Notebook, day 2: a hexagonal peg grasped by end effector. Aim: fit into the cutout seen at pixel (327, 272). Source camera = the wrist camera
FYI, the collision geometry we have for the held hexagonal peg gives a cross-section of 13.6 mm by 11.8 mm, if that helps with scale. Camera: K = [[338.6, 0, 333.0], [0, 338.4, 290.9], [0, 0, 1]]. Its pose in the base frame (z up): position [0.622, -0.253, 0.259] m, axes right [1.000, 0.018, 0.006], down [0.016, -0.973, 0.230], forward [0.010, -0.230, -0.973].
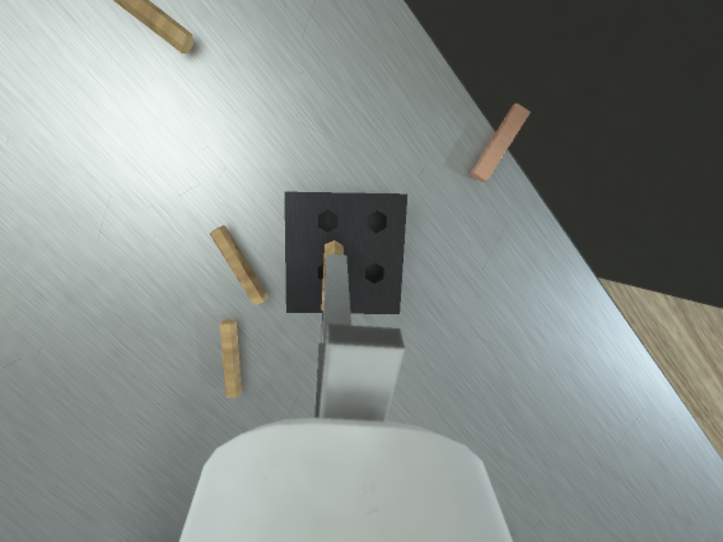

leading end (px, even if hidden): (333, 249)
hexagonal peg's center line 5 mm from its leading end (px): (333, 252)
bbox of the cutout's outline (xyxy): [317, 262, 336, 282]
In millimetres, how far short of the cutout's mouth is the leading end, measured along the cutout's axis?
Unclear from nearly end-on: probably 1 to 25 mm. A side view would settle it.
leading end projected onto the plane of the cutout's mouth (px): (333, 247)
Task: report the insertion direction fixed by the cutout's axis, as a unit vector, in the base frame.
[0.00, 0.00, -1.00]
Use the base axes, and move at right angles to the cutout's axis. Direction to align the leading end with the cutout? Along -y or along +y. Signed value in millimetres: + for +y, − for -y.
-17.5
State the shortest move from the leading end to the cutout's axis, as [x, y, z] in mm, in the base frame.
[-4.1, -17.5, 0.0]
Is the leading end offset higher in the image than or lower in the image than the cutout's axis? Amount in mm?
17.4 mm higher
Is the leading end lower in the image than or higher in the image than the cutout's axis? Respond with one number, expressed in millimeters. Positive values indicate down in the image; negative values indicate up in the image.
-17.4
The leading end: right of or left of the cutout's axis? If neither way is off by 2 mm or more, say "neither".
right
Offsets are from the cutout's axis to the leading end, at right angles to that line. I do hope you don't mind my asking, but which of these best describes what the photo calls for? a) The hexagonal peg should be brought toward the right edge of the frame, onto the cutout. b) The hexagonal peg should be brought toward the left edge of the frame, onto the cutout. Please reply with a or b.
b
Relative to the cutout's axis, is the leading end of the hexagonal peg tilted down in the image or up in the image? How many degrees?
Can't tell exactly from this view: somewhere between 27 degrees up and 13 degrees down. I'd look again from closer, or from another side.
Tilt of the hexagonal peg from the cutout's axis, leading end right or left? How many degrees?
Hard to tell from this view: somewhere between 15 degrees left and 25 degrees right. A closer look or another angle would help.
